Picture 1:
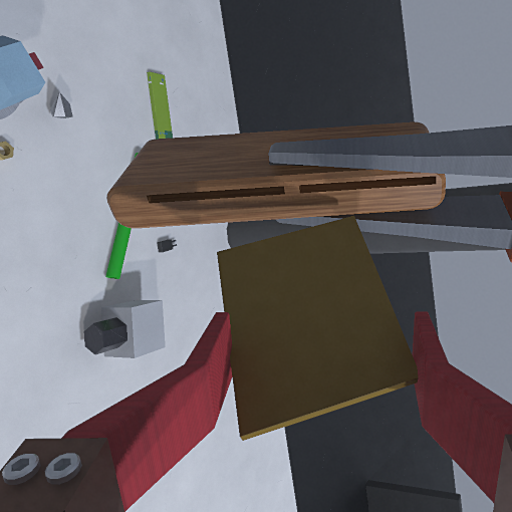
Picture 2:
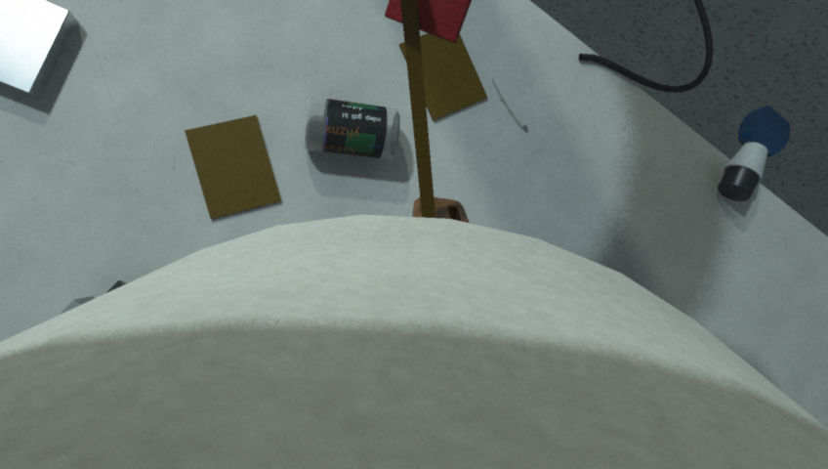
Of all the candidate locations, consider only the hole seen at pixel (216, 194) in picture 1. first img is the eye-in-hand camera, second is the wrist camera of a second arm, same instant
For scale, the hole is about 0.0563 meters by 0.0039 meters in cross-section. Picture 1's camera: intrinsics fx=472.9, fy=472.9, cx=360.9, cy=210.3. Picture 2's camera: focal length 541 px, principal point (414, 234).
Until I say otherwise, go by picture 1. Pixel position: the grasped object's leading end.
(287, 235)
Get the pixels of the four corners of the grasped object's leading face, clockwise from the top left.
(216, 251), (354, 215), (354, 220), (219, 256)
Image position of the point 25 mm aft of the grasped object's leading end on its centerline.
(301, 284)
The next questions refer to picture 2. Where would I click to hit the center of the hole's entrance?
(455, 220)
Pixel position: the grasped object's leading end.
(426, 188)
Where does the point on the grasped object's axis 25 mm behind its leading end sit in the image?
(418, 105)
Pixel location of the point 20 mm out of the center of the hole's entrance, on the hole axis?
(463, 164)
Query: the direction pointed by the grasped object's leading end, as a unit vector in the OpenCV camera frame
[0.10, 0.88, 0.47]
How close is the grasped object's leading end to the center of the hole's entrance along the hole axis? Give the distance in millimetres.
14.5 mm
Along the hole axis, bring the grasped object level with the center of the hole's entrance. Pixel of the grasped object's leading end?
(420, 235)
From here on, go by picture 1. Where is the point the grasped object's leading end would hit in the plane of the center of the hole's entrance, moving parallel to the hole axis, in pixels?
(290, 215)
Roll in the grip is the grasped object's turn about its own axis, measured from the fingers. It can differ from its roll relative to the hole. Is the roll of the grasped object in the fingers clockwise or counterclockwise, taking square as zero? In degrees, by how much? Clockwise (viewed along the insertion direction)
4° counterclockwise
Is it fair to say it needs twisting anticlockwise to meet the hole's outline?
No
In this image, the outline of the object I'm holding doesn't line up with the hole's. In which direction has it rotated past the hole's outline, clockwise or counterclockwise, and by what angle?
Counterclockwise, 2°.
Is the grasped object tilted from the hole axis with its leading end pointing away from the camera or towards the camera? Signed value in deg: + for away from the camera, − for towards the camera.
-6
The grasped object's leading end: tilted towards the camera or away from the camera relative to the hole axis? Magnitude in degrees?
6° towards
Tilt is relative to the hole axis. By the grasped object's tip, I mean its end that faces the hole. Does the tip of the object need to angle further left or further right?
Further right
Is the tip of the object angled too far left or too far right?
Too far left
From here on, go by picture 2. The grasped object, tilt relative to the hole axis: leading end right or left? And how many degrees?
11° right
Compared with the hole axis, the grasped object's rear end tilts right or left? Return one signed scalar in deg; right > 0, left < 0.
-11
